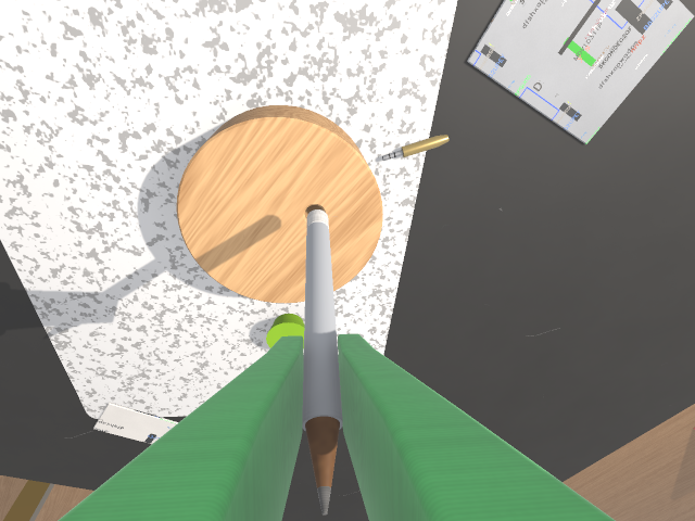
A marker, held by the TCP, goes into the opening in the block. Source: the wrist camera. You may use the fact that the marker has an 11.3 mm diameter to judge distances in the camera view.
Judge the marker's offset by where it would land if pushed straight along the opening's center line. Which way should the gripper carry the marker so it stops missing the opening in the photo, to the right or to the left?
It should carry it to the left.

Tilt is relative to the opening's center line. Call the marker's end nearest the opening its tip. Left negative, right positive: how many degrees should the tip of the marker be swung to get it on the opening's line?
-2°

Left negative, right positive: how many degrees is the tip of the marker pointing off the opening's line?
2°

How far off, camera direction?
9.7 mm too close to the camera.

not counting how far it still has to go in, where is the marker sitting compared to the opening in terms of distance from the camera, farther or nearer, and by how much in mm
nearer, 9.7 mm

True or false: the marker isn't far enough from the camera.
True

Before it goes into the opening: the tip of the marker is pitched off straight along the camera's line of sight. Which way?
Toward the lens

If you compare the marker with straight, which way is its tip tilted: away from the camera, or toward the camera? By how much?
Toward the camera, 6 degrees
